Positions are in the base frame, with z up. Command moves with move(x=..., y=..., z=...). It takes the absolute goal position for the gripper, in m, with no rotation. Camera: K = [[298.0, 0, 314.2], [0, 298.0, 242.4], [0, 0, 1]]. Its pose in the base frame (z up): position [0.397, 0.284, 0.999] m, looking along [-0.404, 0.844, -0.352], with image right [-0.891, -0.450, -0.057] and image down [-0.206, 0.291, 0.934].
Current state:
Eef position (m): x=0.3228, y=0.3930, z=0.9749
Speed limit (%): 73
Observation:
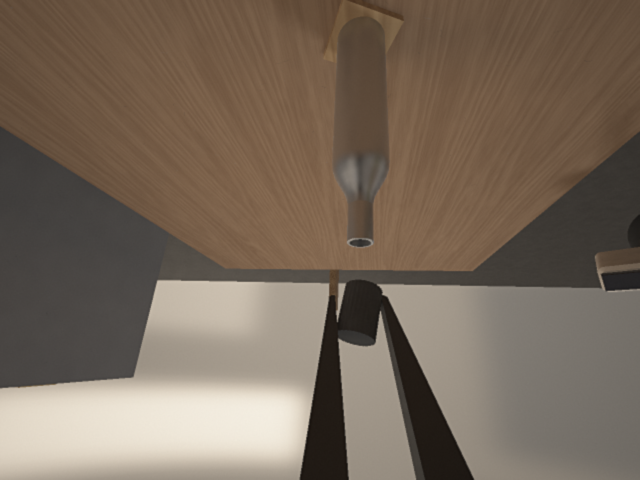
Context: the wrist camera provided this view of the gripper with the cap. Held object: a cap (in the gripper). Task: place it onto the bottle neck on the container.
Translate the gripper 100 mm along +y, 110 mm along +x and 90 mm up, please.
move(x=0.4328, y=0.4930, z=1.0649)
